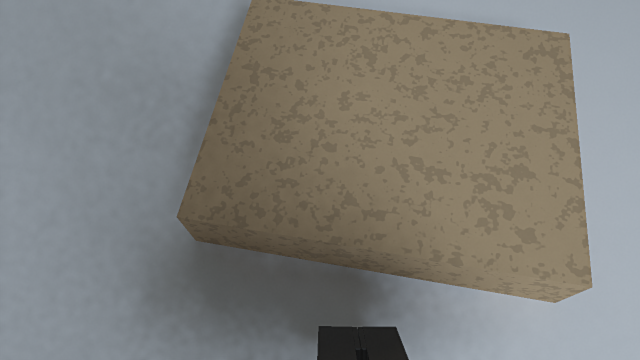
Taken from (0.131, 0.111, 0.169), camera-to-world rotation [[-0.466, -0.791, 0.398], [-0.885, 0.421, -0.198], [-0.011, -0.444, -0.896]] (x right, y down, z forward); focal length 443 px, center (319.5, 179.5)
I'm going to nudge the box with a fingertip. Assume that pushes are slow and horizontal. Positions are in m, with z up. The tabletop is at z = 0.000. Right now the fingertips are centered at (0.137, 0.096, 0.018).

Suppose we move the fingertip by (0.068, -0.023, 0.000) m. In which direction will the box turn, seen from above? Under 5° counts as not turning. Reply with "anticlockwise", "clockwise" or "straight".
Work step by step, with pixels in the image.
The push goes from (357, 354) to (321, 160).
In the image, it goes mostly up.
The center of mass is at (388, 133). Projected to the push's height, it's at (390, 126).
The push's line passes left of the center of mass.
Pushing up, left of the center of mass, turns it clockwise.
Answer: clockwise
